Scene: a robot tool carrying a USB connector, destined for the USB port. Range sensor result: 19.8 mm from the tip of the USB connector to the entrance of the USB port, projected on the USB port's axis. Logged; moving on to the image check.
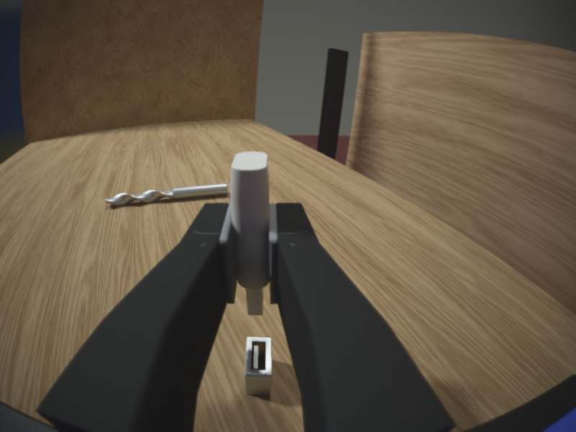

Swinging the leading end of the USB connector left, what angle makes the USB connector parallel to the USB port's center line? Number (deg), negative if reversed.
3

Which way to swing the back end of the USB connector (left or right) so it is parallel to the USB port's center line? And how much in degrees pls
Right, 3°

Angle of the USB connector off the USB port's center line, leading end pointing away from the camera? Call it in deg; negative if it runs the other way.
1

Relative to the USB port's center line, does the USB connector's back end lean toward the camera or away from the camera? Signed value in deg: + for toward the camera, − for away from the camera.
1

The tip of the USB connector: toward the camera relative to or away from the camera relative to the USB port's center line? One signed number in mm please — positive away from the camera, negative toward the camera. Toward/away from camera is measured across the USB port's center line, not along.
7

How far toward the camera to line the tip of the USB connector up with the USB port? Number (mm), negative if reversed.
7
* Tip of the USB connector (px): (256, 301)
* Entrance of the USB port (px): (258, 355)
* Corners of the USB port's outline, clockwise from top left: (251, 340), (265, 341), (266, 370), (250, 370)
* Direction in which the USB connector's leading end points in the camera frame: [-0.03, 0.87, 0.49]
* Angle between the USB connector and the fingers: 90°
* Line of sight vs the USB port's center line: 34°
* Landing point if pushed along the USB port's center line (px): (255, 340)
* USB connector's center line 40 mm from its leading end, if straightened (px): (260, 176)
